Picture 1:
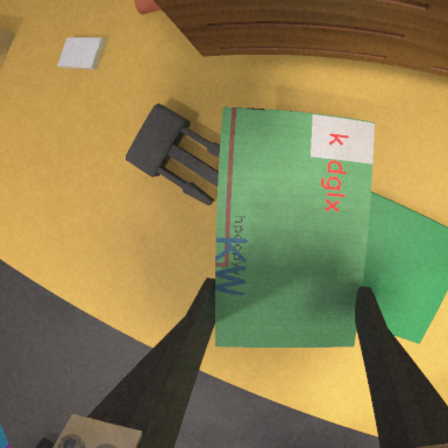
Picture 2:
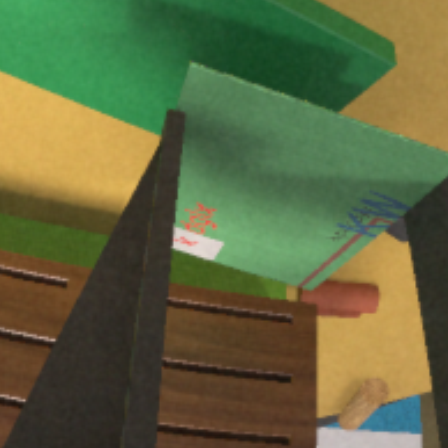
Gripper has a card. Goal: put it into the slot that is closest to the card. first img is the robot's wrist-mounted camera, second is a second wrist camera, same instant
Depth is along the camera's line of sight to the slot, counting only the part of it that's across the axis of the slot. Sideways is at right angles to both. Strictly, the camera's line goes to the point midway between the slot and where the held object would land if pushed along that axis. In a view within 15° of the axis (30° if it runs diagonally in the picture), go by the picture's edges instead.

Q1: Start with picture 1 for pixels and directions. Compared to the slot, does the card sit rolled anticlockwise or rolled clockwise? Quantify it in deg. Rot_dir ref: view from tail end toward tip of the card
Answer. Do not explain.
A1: 9° clockwise
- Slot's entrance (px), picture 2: (209, 308)
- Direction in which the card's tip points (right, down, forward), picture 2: [-0.27, 0.52, 0.81]

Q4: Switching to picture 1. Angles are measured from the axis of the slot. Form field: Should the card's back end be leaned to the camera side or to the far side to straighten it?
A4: The back end should be leaned 5° to the far side.

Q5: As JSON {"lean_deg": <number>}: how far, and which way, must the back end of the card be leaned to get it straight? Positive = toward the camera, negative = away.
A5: {"lean_deg": -5}
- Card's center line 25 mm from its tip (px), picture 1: (297, 181)
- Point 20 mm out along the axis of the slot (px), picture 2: (223, 286)
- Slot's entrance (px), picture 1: (303, 49)
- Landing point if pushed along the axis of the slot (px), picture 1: (303, 55)
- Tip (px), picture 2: (225, 263)
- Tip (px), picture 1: (301, 112)

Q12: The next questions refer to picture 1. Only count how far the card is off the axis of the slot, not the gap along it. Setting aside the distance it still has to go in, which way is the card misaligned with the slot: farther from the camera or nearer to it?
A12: Farther
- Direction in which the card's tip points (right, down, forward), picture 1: [0.06, -0.97, -0.23]
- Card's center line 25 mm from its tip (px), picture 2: (247, 234)
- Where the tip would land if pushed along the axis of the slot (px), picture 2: (210, 290)
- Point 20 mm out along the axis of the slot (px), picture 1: (301, 103)

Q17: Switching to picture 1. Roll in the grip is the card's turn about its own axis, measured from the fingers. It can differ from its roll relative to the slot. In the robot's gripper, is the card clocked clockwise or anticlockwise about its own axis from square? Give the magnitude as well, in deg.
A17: 9° clockwise

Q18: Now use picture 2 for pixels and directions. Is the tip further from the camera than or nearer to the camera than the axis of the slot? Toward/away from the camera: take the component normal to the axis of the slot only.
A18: Further

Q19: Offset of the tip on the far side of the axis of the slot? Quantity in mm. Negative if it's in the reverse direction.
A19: 5.7
